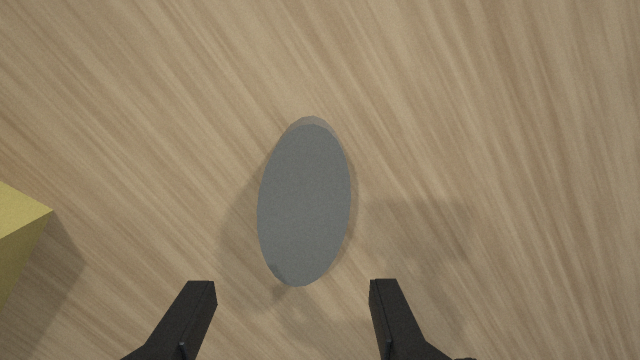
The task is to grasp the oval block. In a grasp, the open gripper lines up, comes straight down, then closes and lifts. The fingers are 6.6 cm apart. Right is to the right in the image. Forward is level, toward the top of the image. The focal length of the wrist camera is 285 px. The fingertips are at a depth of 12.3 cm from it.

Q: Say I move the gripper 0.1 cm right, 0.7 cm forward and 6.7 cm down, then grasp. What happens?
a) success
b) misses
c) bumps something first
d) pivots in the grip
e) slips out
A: a

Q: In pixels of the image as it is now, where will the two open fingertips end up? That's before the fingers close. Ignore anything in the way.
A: (249, 206) and (352, 206)
